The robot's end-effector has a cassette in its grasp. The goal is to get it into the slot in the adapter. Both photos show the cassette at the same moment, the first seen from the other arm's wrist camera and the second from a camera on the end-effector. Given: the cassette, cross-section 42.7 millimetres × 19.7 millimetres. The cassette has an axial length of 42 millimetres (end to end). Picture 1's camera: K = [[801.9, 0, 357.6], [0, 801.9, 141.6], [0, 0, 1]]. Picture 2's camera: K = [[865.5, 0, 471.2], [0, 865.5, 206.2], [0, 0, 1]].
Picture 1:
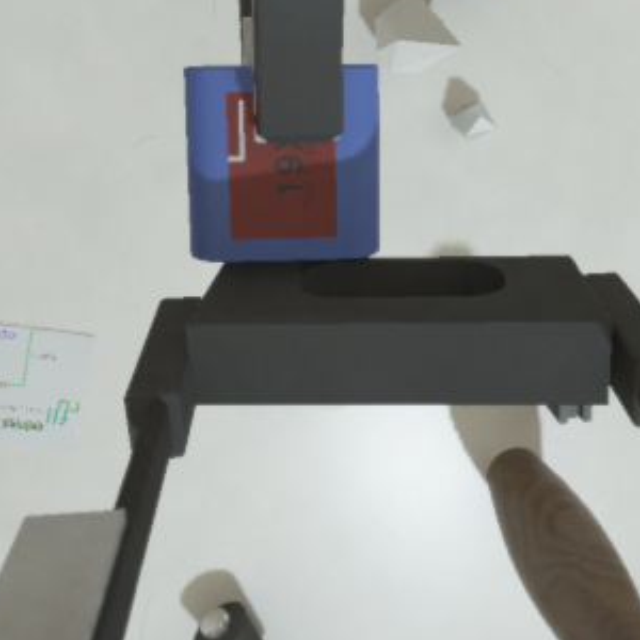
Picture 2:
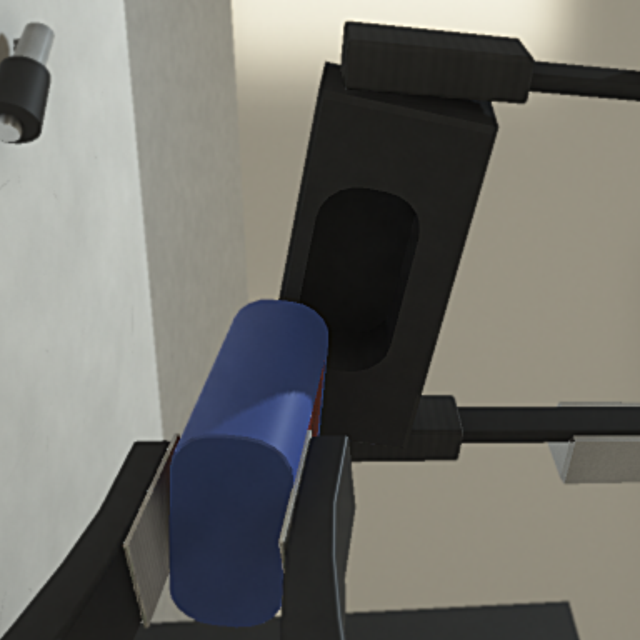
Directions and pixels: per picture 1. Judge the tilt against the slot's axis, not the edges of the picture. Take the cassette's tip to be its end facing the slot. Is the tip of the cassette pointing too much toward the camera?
Yes

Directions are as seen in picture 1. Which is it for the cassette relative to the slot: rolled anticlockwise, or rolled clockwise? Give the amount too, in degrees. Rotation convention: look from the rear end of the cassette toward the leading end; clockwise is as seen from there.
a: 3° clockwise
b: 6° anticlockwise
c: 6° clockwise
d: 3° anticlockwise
b

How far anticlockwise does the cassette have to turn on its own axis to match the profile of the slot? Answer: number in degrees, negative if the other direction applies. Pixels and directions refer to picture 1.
-6

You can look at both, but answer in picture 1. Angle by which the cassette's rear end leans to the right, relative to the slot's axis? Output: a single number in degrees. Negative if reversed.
1

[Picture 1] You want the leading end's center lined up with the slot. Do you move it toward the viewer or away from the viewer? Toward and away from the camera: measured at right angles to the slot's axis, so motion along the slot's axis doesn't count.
Toward

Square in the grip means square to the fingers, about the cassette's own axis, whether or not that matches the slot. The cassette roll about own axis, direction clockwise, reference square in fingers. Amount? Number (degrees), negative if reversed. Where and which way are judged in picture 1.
10
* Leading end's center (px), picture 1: x=286, y=249
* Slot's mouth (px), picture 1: x=401, y=278
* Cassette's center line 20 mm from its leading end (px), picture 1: x=284, y=163
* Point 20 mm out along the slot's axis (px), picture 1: x=399, y=187
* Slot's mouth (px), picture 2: x=354, y=284
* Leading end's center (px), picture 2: x=276, y=386
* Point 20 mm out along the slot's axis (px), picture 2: x=350, y=342
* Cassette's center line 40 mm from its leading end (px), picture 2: x=231, y=529
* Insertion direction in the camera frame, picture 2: [-0.08, -0.45, 0.89]
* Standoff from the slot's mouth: 2.8 mm
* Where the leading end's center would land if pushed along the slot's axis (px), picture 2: x=278, y=378
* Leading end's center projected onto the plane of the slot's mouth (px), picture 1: x=286, y=261

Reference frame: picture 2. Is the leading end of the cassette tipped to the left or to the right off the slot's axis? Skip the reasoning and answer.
Right

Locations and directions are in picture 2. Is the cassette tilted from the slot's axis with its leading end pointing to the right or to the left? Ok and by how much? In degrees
Right, 4°
